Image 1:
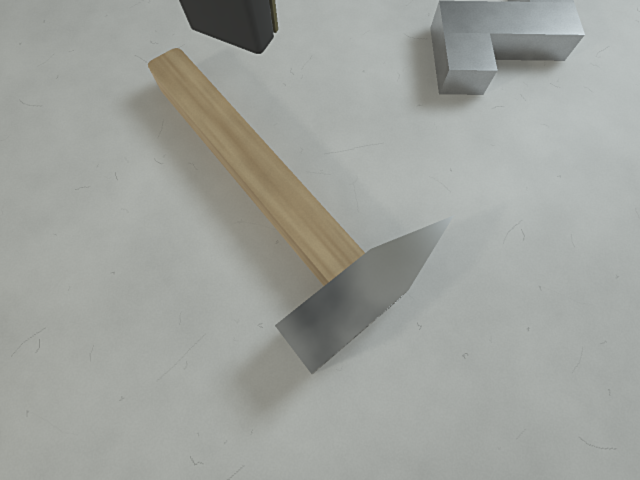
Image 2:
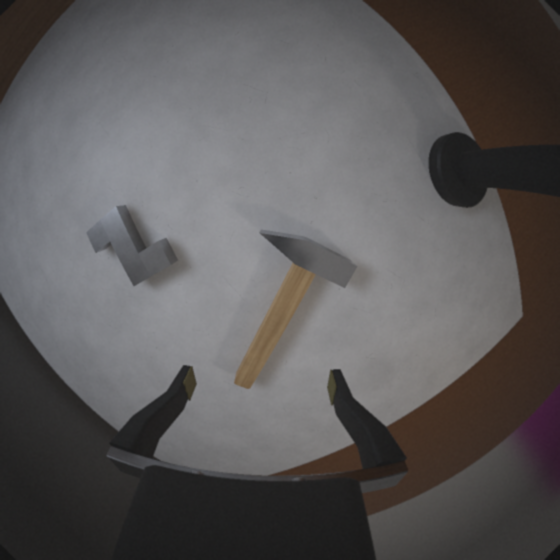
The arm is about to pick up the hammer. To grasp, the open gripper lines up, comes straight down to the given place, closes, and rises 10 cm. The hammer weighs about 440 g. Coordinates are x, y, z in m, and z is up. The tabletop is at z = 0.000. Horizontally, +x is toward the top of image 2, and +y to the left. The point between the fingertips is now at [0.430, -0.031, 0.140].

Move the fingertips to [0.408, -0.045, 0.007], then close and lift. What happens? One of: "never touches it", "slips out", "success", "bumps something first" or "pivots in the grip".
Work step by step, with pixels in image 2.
Open fingertips: [246, 310] and [317, 311]
Their height above the table: 0.007 m
Way in: clear.
The fingers overlap it by 0.012 m from their tips.
Width at the pads: 0.030 m
Once gripped, the pads press on it about 10° from head-on.
Weight: about 440 g
Center of mass: [309, 265], 0.061 m horizontally from the middle of where it's gripped
That's more twist than the pads can resist.
Answer: pivots in the grip

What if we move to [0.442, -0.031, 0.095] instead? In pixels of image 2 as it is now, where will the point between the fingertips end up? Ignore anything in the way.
[264, 324]

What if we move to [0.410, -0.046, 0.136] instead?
[285, 398]
